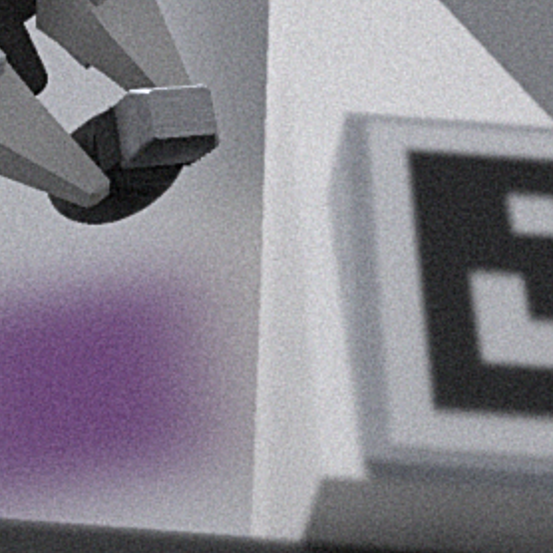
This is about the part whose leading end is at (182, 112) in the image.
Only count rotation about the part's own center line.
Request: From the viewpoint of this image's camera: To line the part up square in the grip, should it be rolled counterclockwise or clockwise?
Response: Counterclockwise
